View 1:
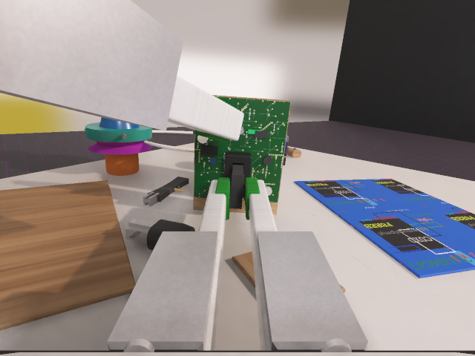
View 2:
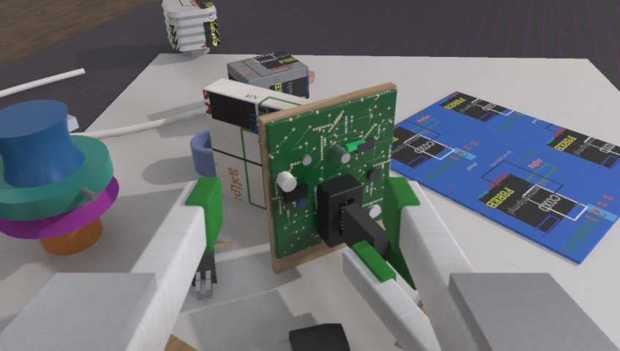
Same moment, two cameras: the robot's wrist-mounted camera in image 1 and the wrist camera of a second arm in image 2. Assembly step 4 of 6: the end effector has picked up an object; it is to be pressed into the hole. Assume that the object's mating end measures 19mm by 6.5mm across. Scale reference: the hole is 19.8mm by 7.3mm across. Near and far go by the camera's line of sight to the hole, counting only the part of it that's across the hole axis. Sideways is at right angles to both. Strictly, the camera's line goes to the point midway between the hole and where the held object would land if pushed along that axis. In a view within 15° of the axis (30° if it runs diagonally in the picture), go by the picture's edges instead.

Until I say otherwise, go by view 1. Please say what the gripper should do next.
It's lined up and straight, so slide it straight in.
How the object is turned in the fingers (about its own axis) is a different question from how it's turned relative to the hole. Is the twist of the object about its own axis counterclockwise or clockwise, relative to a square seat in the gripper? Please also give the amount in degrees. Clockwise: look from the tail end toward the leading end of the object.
4 degrees clockwise
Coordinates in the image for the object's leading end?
(236, 178)
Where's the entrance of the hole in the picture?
(237, 177)
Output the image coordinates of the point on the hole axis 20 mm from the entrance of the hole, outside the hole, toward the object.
(237, 188)
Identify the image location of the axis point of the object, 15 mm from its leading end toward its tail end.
(236, 186)
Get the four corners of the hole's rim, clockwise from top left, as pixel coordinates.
(232, 162), (243, 163), (241, 191), (230, 191)
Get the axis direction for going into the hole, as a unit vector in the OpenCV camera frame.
[0.00, -0.32, 0.95]
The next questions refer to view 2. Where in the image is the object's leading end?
(348, 221)
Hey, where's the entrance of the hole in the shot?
(346, 217)
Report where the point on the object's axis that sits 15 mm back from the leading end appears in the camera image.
(368, 241)
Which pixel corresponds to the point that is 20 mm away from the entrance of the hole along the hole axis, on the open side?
(371, 245)
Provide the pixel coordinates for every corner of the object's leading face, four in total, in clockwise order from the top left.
(342, 206), (355, 201), (354, 234), (342, 239)
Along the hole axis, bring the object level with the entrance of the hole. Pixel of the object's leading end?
(345, 218)
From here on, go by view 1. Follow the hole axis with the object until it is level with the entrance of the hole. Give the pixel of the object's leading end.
(236, 177)
